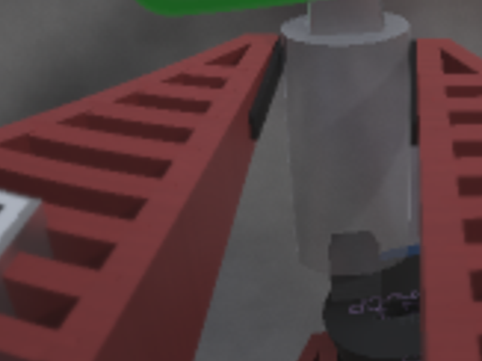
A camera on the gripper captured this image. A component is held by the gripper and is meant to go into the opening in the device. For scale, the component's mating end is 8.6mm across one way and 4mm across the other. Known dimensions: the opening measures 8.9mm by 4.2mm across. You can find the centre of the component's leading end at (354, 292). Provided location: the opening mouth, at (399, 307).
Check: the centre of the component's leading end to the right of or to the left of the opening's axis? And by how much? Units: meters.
Left, 0.0062 m

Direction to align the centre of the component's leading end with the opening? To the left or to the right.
Right

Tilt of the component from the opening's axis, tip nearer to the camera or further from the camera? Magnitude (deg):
Further, 5 degrees

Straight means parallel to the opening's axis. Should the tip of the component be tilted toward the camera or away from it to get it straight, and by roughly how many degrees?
Toward the camera, 5°

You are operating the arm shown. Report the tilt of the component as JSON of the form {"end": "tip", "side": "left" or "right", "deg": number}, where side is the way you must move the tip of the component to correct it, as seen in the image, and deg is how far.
{"end": "tip", "side": "right", "deg": 14}

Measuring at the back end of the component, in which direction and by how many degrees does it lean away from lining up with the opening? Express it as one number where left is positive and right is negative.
-14°

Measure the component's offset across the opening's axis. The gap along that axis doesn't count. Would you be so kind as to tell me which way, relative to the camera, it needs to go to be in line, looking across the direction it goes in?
Toward the camera

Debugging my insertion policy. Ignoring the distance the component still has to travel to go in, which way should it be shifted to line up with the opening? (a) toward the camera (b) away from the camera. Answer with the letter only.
a

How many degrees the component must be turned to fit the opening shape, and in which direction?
13° clockwise

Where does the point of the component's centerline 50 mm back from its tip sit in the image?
(346, 60)

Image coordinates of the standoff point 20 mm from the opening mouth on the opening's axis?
(367, 229)

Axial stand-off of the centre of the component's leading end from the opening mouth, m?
0.0032 m
